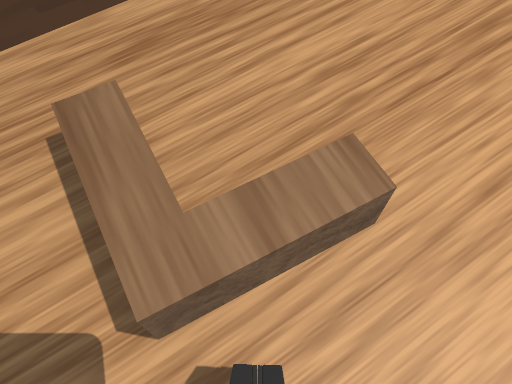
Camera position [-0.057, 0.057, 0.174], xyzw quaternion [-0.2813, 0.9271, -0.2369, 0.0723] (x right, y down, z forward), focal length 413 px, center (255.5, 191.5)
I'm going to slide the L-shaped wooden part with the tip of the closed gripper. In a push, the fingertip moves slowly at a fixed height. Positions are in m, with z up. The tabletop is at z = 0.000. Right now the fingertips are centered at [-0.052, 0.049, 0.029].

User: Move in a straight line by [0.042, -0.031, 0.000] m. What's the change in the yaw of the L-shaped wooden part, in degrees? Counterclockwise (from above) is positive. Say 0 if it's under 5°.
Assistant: 0
